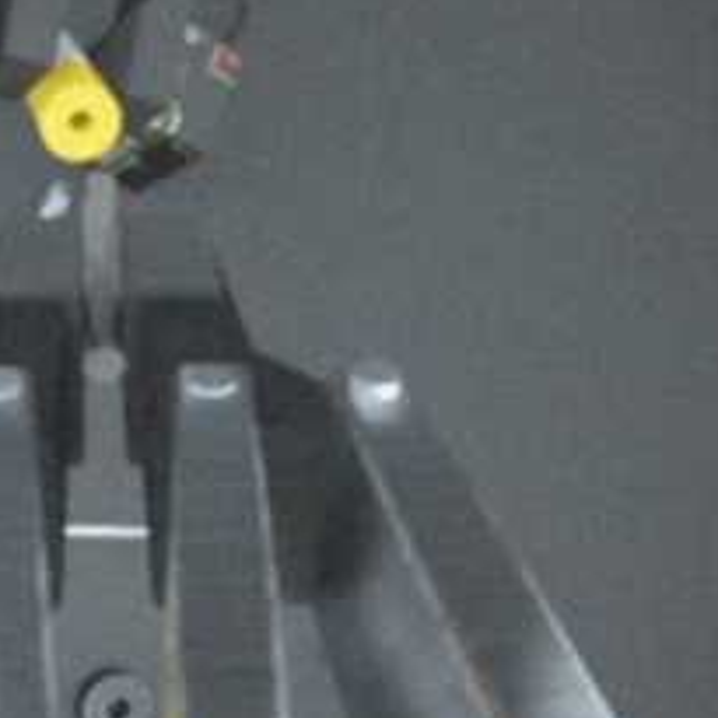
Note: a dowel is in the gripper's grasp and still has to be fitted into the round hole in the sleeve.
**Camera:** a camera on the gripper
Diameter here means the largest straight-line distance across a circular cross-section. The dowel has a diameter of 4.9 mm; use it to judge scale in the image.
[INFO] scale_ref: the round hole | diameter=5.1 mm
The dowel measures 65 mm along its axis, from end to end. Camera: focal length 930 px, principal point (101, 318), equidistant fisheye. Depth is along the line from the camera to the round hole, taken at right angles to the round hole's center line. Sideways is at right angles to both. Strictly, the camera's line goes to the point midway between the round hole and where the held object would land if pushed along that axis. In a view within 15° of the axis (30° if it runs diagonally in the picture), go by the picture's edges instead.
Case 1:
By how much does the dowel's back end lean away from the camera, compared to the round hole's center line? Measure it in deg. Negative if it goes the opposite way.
-8.5

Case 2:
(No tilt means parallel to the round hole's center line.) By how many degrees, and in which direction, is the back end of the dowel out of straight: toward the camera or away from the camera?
8.5°, toward the camera

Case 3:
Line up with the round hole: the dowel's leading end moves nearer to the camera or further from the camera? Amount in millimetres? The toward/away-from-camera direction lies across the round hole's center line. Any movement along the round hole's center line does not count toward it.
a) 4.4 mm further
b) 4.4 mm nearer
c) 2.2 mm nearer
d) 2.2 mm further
b

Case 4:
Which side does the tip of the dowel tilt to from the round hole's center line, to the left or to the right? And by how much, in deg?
8.2° right

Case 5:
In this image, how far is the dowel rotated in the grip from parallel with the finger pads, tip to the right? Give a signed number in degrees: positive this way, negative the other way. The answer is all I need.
0.0
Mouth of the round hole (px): (80, 122)
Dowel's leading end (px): (100, 183)
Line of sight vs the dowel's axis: 19.3°
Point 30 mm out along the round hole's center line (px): (112, 180)
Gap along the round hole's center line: 19.7 mm
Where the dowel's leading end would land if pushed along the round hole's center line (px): (81, 145)
